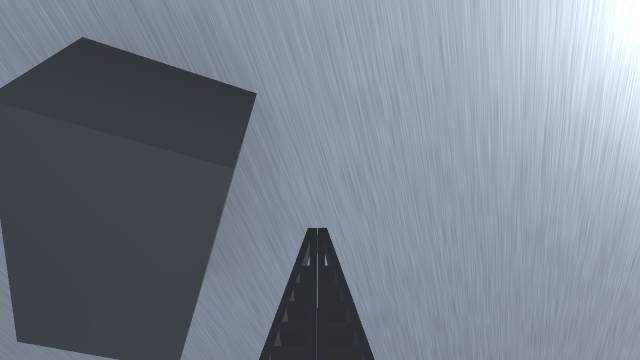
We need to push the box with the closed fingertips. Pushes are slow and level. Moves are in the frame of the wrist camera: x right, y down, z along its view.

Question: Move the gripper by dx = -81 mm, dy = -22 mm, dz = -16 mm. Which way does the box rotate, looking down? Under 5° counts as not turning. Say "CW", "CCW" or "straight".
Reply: CCW

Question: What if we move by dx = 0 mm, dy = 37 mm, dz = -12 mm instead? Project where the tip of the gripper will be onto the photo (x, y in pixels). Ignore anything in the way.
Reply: (317, 332)

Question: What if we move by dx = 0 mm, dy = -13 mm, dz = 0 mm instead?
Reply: (317, 200)

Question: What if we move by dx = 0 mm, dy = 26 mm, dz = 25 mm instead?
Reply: (317, 280)

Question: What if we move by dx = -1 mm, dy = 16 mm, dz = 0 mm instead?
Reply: (314, 271)
